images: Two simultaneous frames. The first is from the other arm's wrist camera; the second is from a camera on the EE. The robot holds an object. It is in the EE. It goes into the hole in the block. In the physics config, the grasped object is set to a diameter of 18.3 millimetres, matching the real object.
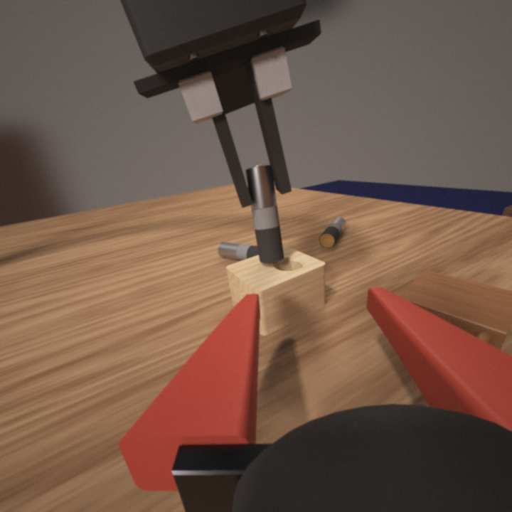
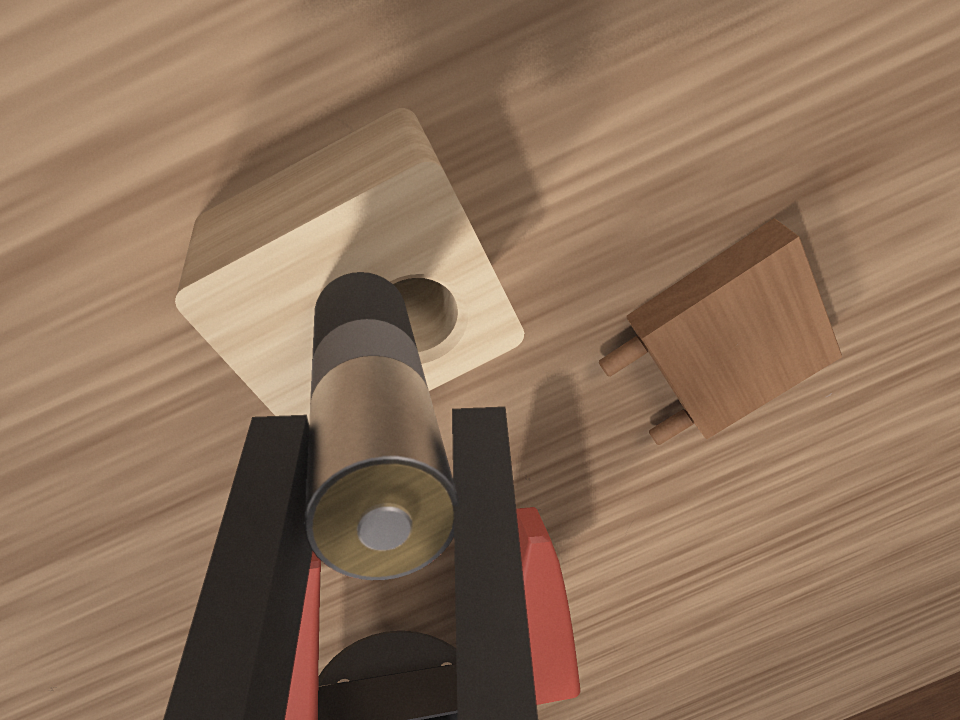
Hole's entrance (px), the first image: [288, 263]
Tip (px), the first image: [271, 259]
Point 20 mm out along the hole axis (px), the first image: [287, 238]
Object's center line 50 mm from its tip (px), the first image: [261, 190]
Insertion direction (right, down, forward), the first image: [0.11, 0.91, 0.41]
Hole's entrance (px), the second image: [416, 321]
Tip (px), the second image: [360, 314]
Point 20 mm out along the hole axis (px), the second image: [431, 377]
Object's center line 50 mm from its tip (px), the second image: [376, 452]
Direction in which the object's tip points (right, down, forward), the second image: [-0.20, -0.44, 0.88]
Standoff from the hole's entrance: 0.0030 m
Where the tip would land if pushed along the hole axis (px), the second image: [359, 306]
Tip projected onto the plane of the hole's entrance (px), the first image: [272, 263]
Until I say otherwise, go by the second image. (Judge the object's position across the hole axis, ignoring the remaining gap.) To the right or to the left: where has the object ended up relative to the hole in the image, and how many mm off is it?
To the left, 10.8 mm
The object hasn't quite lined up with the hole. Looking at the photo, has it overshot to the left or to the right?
It has overshot to the left.
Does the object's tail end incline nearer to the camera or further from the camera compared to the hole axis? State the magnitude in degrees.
Nearer, 10°
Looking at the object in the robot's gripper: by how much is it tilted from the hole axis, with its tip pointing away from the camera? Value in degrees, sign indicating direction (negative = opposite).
10
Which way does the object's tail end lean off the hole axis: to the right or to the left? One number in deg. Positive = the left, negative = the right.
0
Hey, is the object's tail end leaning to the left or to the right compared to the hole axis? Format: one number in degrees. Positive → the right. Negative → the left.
0
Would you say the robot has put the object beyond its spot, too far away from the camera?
No
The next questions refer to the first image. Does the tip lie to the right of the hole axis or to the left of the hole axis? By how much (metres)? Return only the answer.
Left, 0.0121 m
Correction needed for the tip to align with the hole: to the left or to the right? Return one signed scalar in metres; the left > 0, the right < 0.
-0.0121
